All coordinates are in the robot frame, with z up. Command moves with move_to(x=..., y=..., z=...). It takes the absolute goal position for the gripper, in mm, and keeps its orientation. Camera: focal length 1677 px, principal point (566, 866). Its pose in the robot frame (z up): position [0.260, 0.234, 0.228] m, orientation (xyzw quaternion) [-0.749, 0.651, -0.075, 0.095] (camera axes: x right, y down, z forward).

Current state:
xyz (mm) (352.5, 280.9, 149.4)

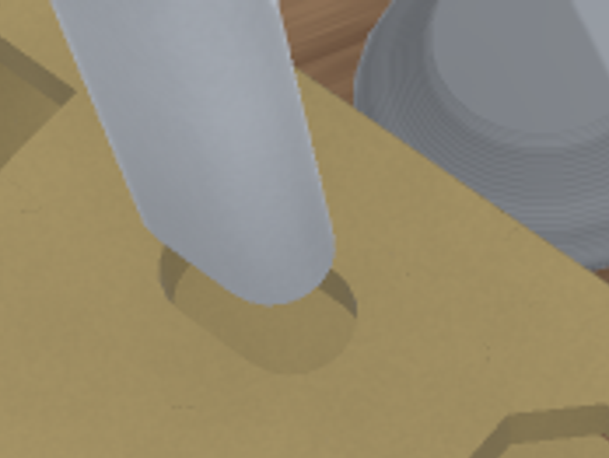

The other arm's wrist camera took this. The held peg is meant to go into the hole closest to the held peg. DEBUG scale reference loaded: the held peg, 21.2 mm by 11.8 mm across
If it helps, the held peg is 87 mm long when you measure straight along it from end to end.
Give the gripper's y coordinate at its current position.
280.9

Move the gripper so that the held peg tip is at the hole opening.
move_to(x=352.4, y=280.9, z=138.2)

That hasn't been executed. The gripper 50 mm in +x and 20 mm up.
move_to(x=402.5, y=280.9, z=169.4)
